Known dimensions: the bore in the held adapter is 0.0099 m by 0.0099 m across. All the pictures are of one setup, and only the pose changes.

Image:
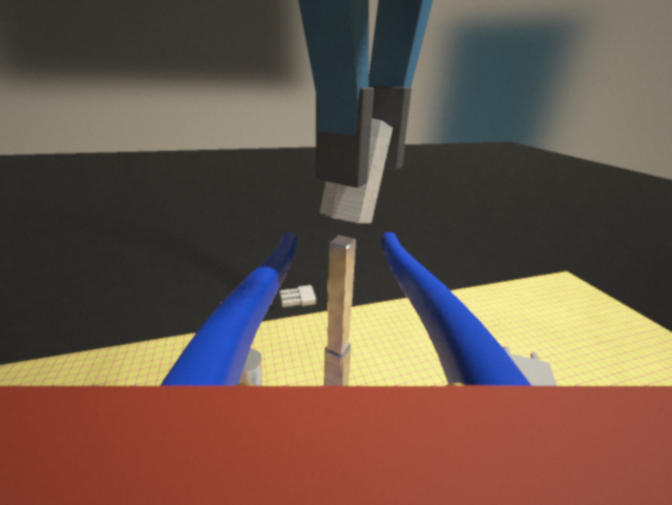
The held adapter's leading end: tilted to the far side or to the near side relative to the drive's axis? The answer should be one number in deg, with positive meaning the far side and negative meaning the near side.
-17

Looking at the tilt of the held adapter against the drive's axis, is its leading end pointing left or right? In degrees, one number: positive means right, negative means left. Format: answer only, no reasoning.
-9

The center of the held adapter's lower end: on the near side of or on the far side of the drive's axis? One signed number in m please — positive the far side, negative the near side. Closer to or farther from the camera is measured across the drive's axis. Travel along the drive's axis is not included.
0.0012
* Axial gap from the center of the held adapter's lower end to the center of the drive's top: 0.0108 m

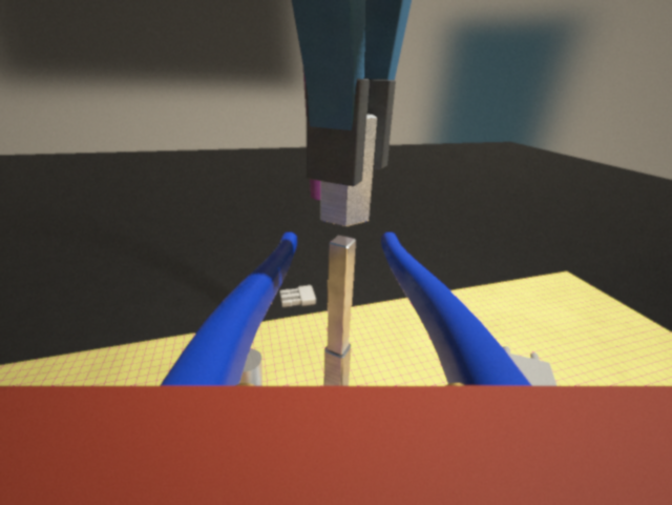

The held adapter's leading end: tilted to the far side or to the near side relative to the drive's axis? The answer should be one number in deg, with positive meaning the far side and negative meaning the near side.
0

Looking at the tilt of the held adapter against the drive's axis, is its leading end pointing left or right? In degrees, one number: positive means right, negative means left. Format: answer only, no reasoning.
0

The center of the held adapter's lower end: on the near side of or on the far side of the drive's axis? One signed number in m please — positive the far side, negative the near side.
0.0000
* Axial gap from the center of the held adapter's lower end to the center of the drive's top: 0.0123 m

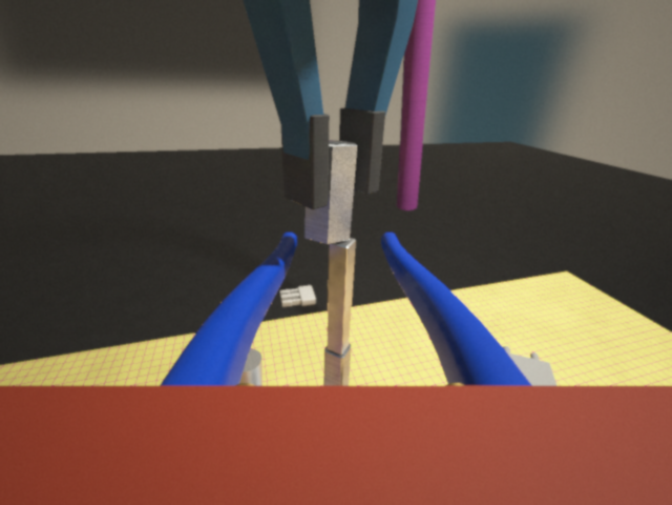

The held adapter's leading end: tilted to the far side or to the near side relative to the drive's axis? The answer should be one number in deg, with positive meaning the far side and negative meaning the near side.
-3

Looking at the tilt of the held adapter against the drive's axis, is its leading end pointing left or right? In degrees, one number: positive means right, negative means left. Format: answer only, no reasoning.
-2

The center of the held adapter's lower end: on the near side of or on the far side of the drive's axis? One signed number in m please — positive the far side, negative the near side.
0.0043
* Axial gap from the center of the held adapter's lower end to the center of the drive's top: 0.0008 m

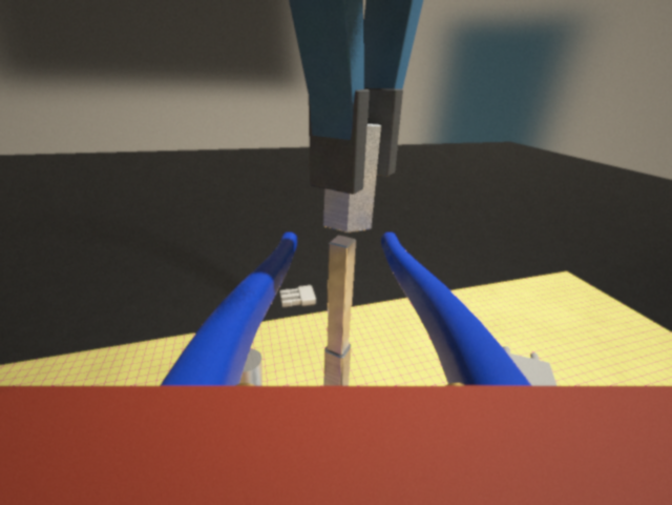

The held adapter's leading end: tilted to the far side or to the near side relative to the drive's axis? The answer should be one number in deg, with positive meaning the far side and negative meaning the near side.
-4

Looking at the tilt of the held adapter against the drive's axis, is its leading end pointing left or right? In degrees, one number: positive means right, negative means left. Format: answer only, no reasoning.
-1

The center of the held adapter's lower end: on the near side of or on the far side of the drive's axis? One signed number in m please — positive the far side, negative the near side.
-0.0008
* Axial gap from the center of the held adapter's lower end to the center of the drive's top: 0.0091 m

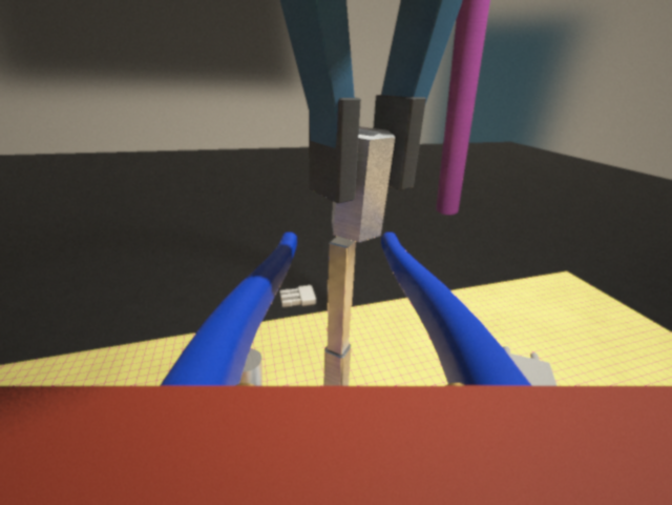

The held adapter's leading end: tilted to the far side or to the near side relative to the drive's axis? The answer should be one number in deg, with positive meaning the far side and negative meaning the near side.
3

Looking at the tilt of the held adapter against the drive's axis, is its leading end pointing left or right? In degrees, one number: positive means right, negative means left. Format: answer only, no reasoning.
-2

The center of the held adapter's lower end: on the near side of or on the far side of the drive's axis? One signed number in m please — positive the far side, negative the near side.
-0.0024
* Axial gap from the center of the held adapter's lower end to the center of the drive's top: 0.0070 m

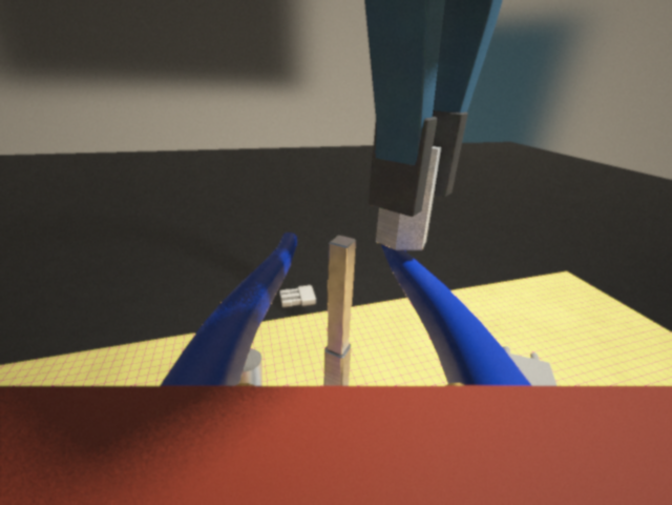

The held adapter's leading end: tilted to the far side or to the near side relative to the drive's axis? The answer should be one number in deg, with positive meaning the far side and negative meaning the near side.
-7

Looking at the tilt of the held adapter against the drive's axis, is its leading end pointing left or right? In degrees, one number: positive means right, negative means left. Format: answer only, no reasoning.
-1
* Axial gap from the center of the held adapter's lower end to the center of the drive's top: 0.0016 m

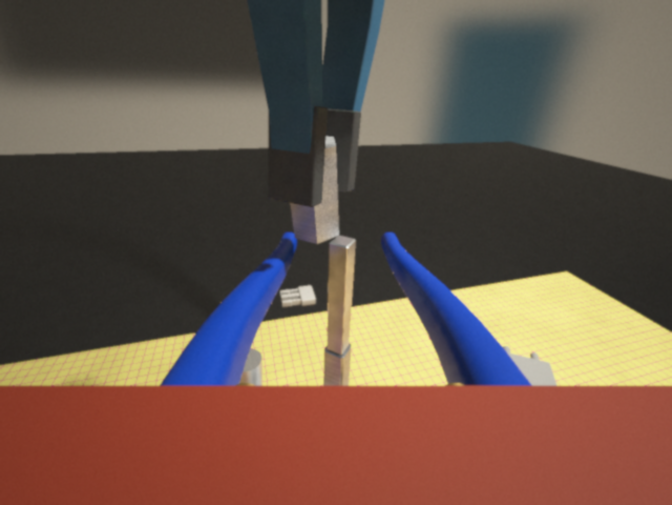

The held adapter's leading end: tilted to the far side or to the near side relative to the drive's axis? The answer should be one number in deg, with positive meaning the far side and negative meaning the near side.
8

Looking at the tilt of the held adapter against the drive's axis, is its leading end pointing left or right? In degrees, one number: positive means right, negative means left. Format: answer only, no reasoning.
4

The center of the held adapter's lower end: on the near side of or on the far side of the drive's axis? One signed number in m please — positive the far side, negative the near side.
0.0061
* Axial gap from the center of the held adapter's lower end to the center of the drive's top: 0.0020 m

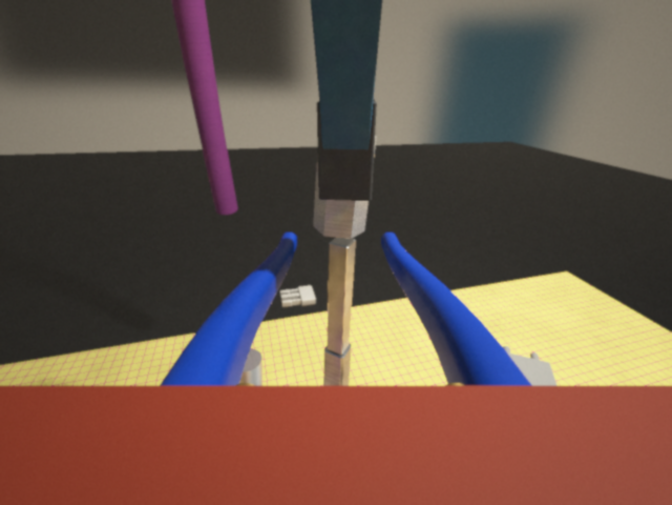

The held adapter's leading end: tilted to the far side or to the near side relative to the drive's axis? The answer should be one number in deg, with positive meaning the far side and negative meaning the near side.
-2

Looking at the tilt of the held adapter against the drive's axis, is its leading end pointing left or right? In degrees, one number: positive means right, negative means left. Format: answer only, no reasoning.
-3

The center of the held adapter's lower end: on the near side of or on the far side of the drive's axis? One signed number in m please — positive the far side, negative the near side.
0.0008
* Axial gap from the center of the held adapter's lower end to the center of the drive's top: 0.0053 m
